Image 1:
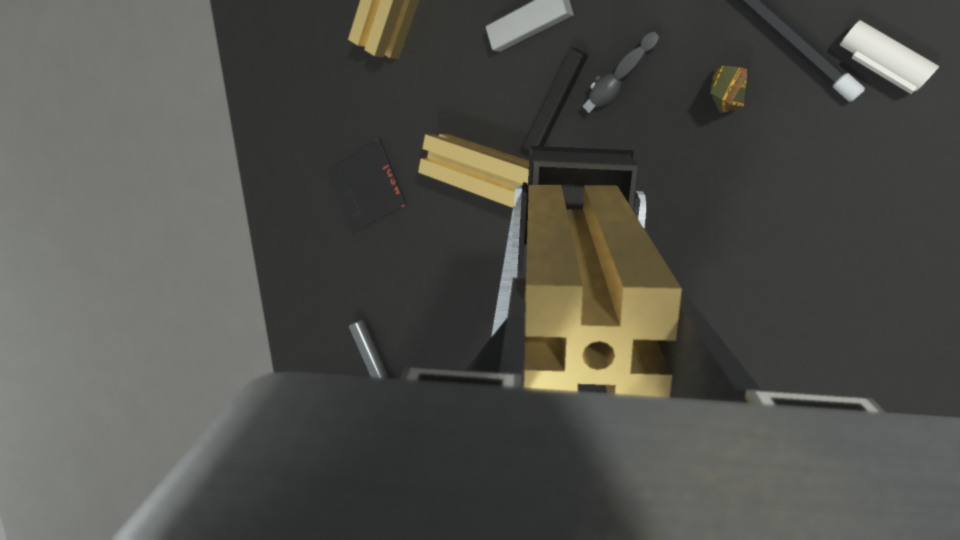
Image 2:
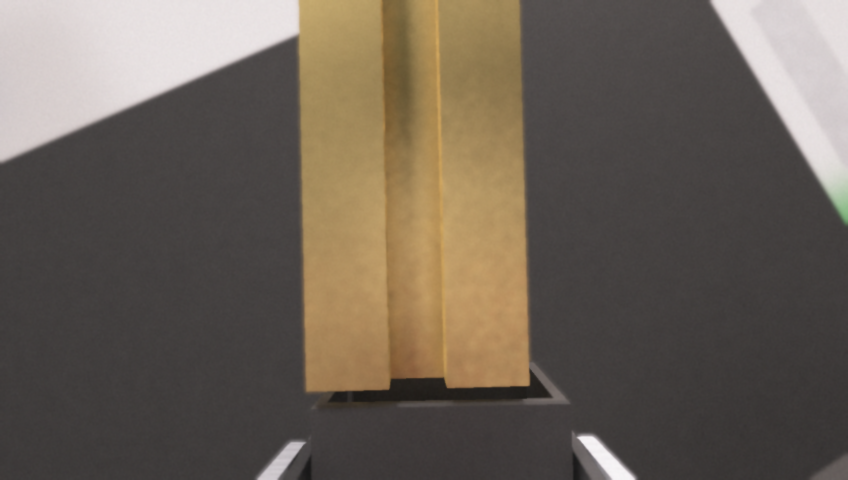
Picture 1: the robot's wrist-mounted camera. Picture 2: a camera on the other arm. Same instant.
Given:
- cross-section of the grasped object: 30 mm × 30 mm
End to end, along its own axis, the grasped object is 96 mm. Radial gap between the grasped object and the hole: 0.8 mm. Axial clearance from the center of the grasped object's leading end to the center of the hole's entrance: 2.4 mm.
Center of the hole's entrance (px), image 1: x=581, y=213
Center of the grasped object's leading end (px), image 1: x=570, y=227
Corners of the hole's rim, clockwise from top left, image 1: x=539, y=166, x=632, y=170, x=622, y=258, x=533, y=253
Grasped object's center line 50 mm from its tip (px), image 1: x=581, y=277
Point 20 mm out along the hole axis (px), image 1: x=586, y=229
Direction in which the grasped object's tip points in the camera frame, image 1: [0.08, -0.33, 0.94]
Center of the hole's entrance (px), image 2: x=439, y=380
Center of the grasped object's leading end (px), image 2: x=416, y=370
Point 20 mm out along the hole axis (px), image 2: x=436, y=256
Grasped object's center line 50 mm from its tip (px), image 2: x=409, y=49
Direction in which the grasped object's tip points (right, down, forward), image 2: [0.02, 1.00, -0.02]
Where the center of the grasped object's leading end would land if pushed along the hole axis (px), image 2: x=417, y=386
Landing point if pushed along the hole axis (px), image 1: x=570, y=225
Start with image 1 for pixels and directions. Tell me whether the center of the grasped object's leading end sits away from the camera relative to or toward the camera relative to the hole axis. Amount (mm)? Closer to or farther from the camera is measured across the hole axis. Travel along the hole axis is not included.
Away, 3 mm
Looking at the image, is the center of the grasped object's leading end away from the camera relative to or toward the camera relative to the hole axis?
Away
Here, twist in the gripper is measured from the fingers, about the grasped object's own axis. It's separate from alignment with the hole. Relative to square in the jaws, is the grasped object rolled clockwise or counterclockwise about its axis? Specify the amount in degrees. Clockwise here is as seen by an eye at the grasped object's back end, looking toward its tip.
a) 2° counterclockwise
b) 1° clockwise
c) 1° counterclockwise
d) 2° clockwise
a
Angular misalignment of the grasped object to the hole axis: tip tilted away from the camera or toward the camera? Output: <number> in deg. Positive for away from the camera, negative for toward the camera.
0
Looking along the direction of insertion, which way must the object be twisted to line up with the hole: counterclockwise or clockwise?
clockwise
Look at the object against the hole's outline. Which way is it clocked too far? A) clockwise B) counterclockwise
B
